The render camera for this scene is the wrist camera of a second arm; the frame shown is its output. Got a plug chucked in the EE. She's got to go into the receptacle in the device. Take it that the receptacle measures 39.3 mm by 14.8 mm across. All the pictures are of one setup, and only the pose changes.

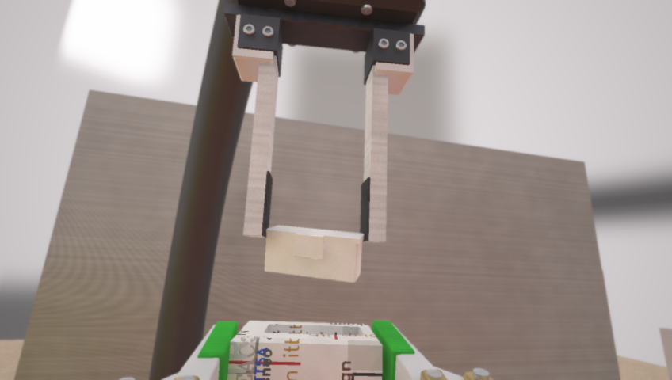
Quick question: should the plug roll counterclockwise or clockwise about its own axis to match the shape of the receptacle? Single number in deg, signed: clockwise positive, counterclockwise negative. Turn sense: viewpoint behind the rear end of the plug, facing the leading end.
-16
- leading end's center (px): [313, 272]
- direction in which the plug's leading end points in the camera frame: [-0.06, 1.00, 0.03]
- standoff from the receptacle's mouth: 22.7 mm

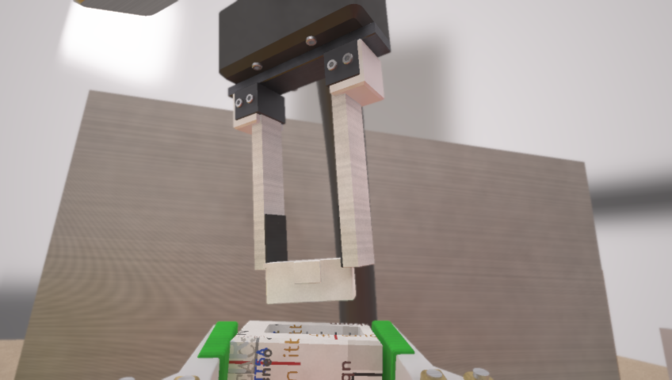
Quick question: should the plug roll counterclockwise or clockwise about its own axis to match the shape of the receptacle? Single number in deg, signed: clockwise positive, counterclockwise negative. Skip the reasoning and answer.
-11
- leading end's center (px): [312, 299]
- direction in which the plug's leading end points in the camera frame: [0.07, 0.98, -0.18]
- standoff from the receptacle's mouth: 9.9 mm

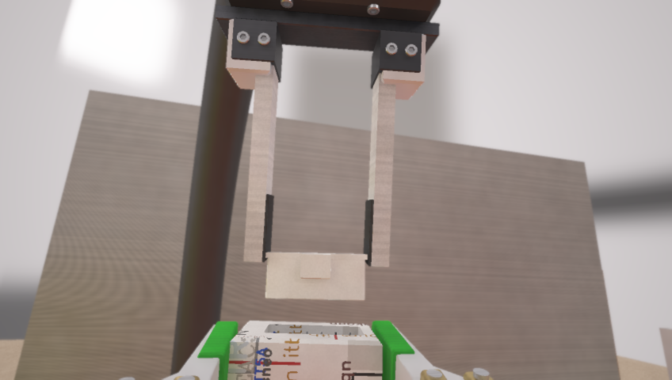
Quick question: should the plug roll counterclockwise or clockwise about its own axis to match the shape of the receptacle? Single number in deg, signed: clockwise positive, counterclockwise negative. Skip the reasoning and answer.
-4
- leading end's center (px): [315, 296]
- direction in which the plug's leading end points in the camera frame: [-0.02, 0.98, -0.18]
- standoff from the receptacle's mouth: 13.3 mm

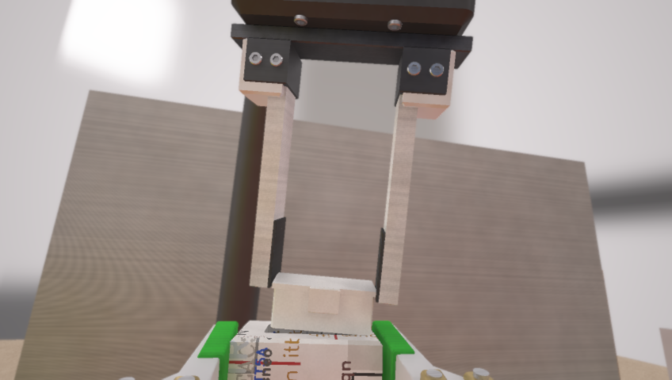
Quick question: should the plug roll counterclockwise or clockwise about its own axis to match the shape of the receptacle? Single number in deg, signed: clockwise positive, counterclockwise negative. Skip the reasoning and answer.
-1
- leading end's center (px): [320, 324]
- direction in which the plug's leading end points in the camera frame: [-0.10, 0.99, 0.01]
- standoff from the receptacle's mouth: 2.4 mm

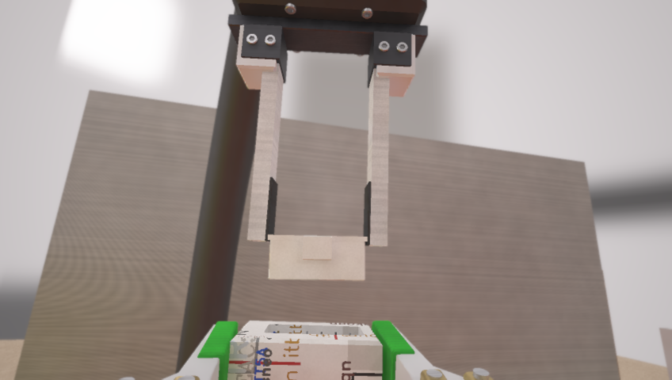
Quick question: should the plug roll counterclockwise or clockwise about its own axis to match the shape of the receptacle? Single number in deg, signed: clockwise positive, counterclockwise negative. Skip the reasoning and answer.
-2
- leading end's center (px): [317, 277]
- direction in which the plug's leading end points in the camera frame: [-0.02, 0.99, -0.15]
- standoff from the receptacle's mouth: 20.6 mm

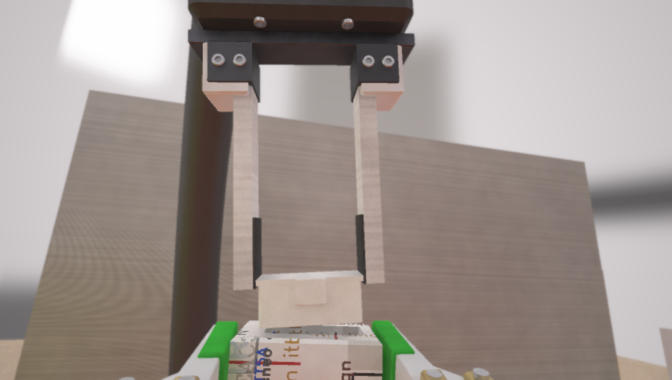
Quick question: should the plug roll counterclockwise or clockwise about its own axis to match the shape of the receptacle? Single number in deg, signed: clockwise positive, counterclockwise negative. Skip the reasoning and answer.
+1
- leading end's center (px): [311, 320]
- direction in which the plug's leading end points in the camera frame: [0.03, 0.99, -0.11]
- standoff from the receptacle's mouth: 4.7 mm

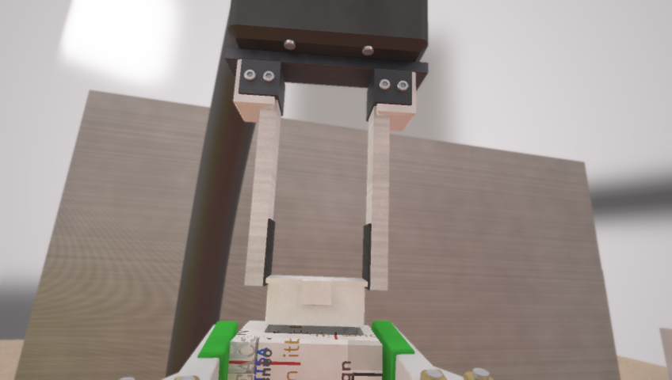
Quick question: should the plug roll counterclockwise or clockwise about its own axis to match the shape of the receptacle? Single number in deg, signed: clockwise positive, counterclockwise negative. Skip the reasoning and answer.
0
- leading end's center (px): [314, 322]
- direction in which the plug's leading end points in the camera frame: [-0.04, 0.98, -0.18]
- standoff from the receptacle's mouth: 2.9 mm

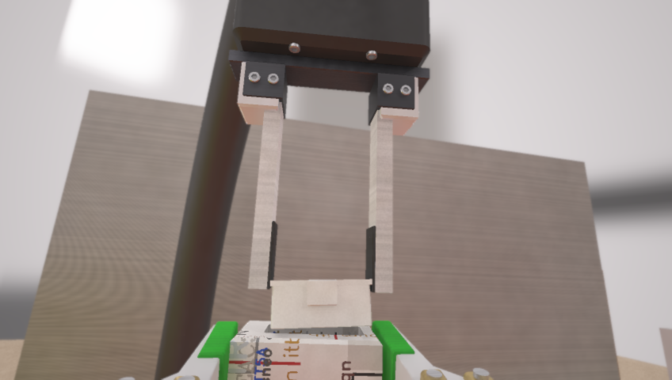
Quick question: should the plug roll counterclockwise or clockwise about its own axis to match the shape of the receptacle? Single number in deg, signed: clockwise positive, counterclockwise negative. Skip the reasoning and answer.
+2
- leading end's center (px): [321, 326]
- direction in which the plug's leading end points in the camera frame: [0.02, 0.95, -0.32]
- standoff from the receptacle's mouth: 2.1 mm
